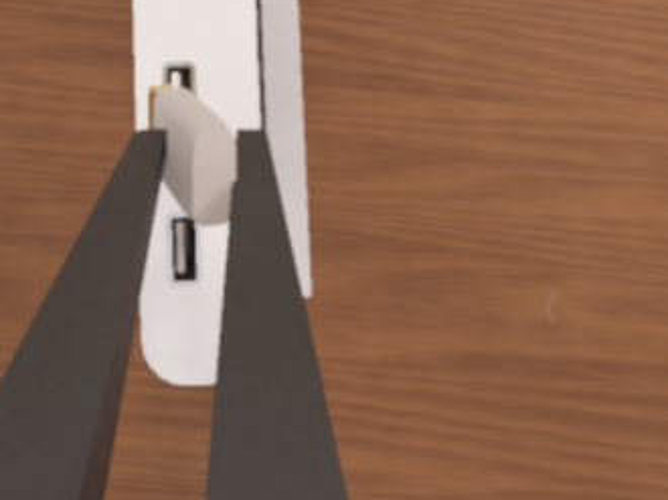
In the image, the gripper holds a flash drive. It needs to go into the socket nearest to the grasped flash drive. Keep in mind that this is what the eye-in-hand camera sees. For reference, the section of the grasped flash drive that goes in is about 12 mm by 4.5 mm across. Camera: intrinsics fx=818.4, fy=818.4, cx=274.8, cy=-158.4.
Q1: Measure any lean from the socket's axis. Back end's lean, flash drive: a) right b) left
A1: a

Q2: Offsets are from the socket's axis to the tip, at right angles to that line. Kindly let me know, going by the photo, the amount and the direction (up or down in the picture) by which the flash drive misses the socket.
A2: Down, 1 mm

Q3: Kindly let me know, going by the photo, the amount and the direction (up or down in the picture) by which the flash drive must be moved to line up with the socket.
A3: Up, 1 mm

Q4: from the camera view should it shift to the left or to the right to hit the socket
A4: to the right

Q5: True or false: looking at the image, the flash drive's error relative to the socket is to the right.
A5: False

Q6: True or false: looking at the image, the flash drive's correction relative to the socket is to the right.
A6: True
